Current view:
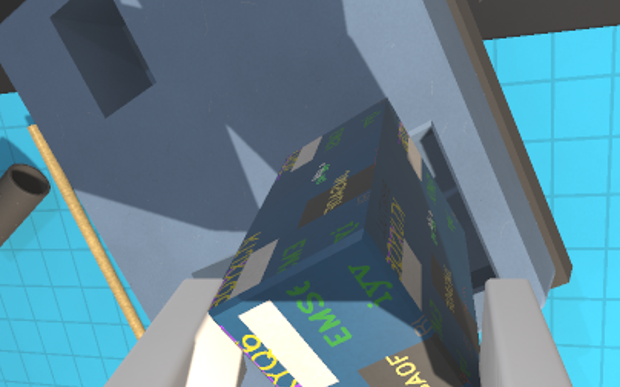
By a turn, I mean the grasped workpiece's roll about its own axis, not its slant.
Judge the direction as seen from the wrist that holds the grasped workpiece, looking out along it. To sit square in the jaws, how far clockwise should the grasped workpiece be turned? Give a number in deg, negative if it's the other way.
29
